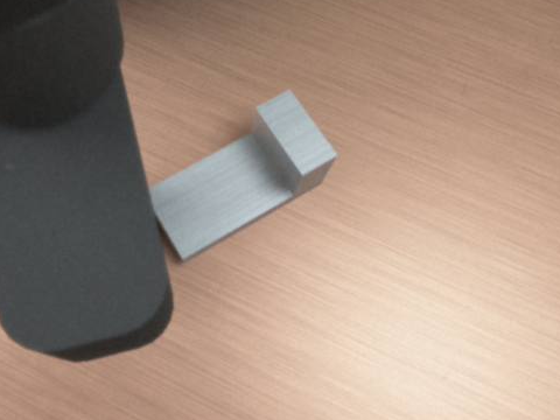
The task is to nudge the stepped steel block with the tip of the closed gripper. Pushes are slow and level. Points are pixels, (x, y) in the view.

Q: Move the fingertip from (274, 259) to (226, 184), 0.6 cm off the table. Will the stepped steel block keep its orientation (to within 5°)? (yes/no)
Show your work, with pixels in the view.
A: In the view, it goes mostly up.
The center of mass is at (255, 171). Projected to the push's height, it's at (254, 175).
The push's line passes left of the center of mass.
Pushing up, left of the center of mass, turns it clockwise.
Answer: no
